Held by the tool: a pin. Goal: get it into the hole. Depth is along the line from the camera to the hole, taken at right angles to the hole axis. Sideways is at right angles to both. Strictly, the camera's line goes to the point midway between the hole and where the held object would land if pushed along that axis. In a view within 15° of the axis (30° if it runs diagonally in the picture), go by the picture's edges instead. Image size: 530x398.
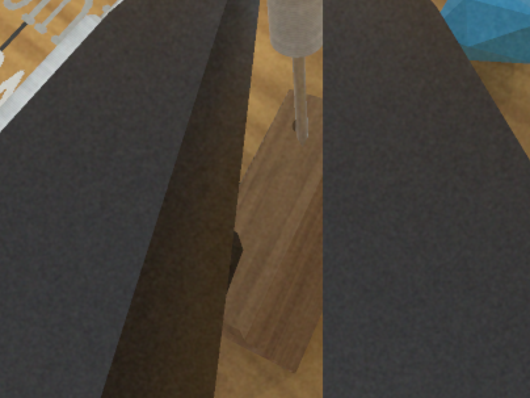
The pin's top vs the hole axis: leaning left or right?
Right
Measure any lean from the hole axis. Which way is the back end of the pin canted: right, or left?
It's canted right.
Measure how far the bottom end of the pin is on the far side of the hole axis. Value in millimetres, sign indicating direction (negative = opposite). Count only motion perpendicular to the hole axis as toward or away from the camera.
-7
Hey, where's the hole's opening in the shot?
[298, 123]
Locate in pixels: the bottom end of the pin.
[302, 146]
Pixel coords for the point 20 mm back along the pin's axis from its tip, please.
[299, 86]
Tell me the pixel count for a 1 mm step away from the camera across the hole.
3.5
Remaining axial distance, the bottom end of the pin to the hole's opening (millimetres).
3 mm
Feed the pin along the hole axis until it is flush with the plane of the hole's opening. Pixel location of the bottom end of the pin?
[307, 151]
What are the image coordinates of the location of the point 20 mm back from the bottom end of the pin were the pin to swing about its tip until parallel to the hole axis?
[264, 102]
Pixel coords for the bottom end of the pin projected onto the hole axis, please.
[293, 118]
